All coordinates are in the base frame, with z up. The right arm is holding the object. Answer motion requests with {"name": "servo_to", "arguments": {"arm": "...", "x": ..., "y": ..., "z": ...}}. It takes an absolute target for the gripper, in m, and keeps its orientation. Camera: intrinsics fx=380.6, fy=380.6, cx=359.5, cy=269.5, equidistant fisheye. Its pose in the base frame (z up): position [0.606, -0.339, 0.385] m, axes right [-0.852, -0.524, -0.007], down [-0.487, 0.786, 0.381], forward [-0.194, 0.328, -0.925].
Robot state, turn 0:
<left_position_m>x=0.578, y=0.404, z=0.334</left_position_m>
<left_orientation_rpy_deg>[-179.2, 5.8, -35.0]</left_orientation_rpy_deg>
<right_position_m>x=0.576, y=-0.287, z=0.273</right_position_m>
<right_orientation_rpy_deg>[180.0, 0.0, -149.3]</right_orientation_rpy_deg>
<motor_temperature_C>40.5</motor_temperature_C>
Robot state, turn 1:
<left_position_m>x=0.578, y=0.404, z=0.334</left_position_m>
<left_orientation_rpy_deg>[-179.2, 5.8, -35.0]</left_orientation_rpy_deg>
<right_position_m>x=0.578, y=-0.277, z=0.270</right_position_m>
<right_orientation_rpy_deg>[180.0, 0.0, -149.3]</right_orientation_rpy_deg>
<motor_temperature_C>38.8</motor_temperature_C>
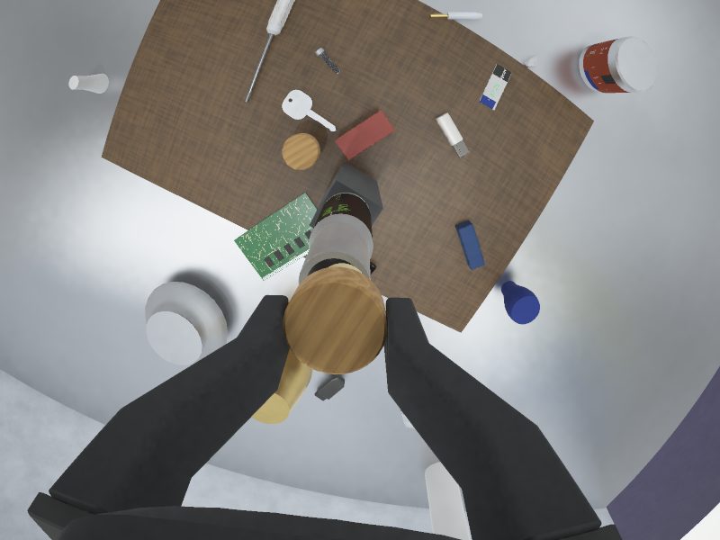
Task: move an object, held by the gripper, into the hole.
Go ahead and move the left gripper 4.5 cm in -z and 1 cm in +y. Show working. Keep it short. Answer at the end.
Now at x=0.578, y=0.404, z=0.334
Move by x=0.000, y=0.010, z=-0.045
x: 0.578 + 0.000 = 0.578
y: 0.404 + 0.010 = 0.414
z: 0.334 - 0.045 = 0.289
So: {"name": "servo_to", "arguments": {"arm": "left", "x": 0.578, "y": 0.414, "z": 0.289}}
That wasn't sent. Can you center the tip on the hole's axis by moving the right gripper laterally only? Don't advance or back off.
{"name": "servo_to", "arguments": {"arm": "right", "x": 0.581, "y": -0.275, "z": 0.270}}
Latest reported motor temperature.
38.8 C
